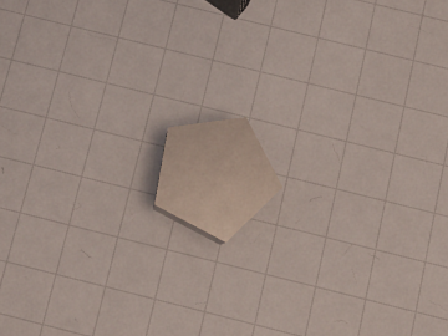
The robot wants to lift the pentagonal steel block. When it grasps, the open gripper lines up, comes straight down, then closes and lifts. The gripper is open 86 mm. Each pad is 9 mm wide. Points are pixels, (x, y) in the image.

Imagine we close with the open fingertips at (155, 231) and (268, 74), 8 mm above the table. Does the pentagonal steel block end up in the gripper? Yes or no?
Yes
